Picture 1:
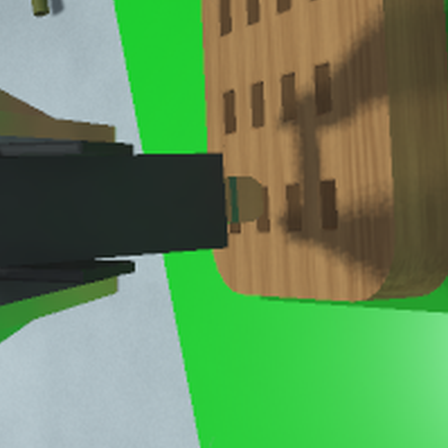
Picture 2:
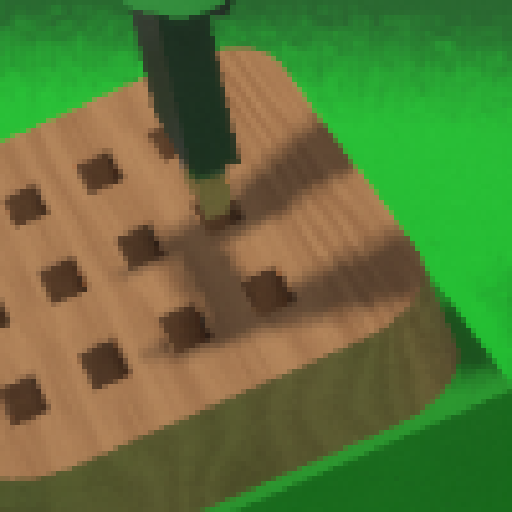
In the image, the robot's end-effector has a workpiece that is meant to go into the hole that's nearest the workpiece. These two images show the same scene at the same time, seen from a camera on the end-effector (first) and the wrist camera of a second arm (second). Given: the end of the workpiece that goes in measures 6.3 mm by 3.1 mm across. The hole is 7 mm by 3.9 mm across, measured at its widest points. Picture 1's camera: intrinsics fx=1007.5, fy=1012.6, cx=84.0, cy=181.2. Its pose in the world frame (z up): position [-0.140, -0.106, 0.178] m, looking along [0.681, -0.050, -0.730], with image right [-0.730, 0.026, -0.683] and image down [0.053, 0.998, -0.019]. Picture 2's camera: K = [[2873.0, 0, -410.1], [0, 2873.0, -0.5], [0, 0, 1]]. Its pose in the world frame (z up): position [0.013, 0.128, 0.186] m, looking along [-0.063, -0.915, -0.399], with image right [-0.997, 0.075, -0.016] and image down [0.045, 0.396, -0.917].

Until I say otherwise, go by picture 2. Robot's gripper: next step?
Tilt the workpiece's back end 9 deg to the left, pivoting on its tip. Shift the workpiece 2 mm to the right and 1 mm nearer to the camera. Then push it straight in.

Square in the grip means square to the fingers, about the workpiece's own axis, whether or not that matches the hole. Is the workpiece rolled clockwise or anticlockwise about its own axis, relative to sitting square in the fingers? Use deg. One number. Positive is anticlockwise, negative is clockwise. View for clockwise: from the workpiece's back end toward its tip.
+4
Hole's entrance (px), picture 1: (327,204)
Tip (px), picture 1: (258,198)
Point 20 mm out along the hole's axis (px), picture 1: (204,207)
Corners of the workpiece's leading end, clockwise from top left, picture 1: (252,185), (261,184), (263,212), (254,213)
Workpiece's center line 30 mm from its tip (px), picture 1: (75,208)
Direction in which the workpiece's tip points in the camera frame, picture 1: [0.85, -0.03, 0.53]
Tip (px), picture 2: (211,206)
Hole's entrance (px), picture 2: (266,290)
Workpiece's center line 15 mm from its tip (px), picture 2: (182,72)
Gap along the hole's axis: 10 mm
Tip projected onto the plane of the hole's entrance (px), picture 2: (247,291)
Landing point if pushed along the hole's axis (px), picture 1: (319,197)

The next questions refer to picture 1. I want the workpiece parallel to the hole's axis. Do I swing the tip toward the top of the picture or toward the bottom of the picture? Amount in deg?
Down, 1 deg

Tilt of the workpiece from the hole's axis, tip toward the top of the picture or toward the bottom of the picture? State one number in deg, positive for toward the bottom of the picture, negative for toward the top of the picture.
-1
